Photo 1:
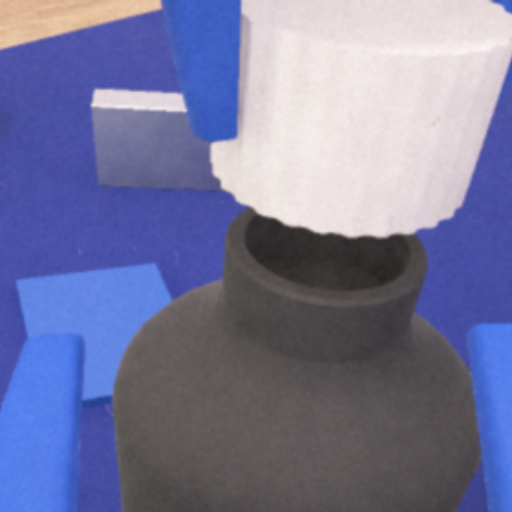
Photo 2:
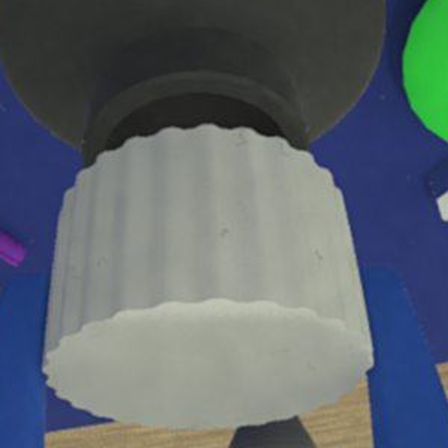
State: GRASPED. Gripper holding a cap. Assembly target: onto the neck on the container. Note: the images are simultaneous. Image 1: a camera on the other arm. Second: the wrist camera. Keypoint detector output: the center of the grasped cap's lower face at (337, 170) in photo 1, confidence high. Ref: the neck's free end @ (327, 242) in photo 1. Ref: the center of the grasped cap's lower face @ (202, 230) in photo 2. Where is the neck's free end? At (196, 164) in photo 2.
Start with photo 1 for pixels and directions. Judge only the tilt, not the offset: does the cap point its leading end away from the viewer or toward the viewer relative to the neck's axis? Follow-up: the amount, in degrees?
0 deg

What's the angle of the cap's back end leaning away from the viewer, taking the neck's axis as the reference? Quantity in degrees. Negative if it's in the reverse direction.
0

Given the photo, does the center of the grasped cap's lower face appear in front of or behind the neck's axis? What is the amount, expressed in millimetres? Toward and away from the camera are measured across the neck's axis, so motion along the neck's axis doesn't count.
0 mm

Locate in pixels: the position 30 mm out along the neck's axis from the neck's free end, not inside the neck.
(359, 68)

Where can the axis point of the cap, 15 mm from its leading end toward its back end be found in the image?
(354, 76)

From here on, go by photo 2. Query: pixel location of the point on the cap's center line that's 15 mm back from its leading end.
(206, 315)

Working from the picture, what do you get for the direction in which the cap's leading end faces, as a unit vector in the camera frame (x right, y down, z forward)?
[-0.01, -0.91, 0.41]

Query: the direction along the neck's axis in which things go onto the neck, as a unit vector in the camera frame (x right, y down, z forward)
[-0.01, -0.91, 0.41]

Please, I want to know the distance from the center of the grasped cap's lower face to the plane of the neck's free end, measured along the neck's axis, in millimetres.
14

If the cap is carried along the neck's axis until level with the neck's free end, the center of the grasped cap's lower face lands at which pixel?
(199, 165)

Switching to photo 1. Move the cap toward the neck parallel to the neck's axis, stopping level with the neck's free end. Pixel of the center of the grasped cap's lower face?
(324, 242)
